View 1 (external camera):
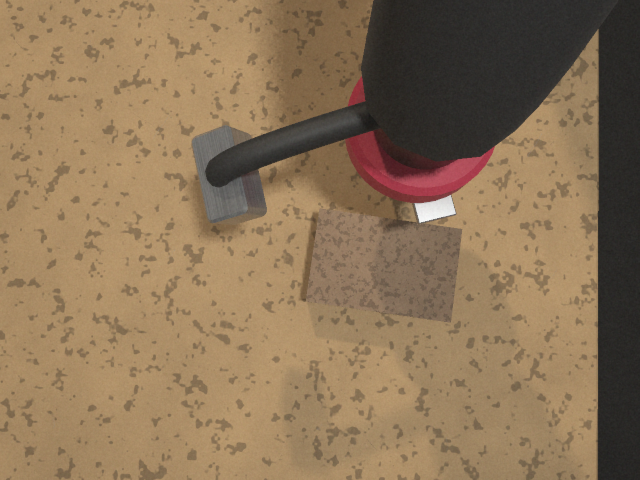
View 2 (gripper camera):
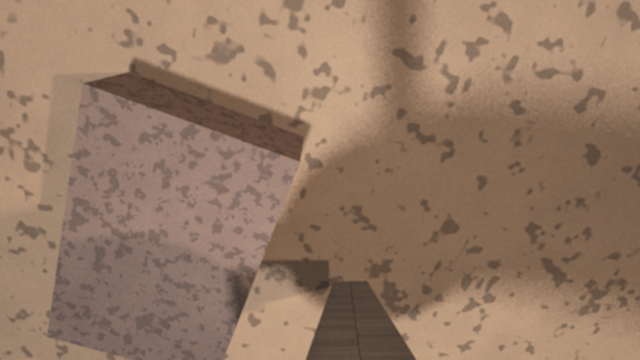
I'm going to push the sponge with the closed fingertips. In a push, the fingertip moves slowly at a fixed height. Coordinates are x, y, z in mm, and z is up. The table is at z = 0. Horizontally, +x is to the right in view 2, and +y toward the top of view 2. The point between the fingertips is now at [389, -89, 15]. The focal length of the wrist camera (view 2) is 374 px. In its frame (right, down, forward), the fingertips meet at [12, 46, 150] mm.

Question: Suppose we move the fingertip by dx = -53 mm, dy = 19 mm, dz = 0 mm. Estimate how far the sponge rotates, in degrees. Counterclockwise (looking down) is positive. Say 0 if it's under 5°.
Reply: 0

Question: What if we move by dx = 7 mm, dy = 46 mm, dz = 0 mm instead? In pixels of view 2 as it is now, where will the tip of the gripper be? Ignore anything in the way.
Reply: [373, 189]

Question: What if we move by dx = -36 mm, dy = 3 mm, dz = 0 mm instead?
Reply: [260, 287]

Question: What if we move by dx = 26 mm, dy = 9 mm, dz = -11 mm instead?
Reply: [411, 258]

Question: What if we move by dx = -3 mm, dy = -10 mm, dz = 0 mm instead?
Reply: [340, 313]

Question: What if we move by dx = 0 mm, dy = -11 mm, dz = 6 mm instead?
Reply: [349, 325]
